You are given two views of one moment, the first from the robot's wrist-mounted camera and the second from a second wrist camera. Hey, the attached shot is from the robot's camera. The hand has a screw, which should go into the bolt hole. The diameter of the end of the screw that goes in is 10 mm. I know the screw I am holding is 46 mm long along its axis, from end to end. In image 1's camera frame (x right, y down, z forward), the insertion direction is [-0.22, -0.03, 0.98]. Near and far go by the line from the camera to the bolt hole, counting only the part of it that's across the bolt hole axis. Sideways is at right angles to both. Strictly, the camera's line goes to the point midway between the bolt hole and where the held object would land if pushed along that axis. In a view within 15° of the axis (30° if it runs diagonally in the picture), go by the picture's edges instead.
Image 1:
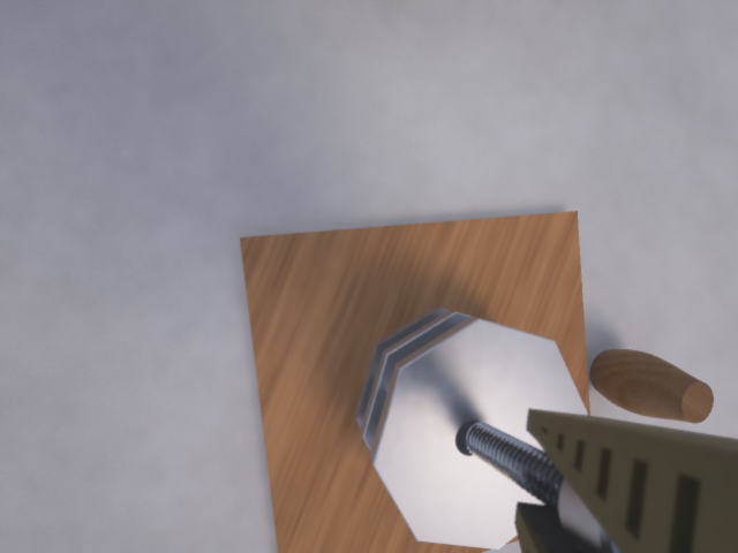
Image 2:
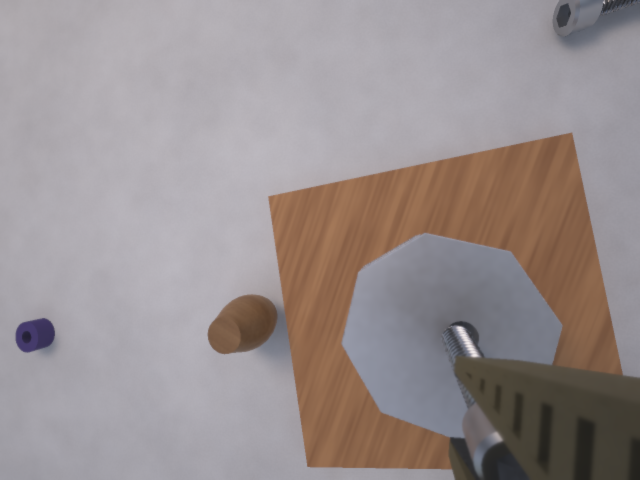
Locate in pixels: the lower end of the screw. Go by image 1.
(479, 438)
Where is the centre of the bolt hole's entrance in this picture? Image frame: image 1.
(471, 438)
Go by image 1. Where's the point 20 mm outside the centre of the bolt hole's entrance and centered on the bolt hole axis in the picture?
(516, 482)
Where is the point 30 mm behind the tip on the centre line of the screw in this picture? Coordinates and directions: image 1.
(561, 486)
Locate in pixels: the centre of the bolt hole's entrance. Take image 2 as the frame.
(461, 336)
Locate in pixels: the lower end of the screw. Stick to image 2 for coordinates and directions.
(456, 338)
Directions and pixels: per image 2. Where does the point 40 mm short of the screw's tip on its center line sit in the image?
(506, 440)
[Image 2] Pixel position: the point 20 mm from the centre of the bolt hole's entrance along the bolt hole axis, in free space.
(483, 360)
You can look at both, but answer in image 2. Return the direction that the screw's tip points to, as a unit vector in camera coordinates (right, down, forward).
[0.22, -0.18, 0.96]
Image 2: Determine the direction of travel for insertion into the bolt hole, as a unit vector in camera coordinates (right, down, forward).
[0.22, 0.02, 0.98]
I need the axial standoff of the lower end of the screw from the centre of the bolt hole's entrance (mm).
1 mm
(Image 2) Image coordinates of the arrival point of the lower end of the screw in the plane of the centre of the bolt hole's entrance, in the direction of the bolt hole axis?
(455, 337)
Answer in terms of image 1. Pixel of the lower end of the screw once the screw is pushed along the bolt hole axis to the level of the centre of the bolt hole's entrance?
(477, 437)
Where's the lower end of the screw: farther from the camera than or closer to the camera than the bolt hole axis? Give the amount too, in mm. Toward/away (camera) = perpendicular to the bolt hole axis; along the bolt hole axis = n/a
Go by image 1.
Farther, 1 mm
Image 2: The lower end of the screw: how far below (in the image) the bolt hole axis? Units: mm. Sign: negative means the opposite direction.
0
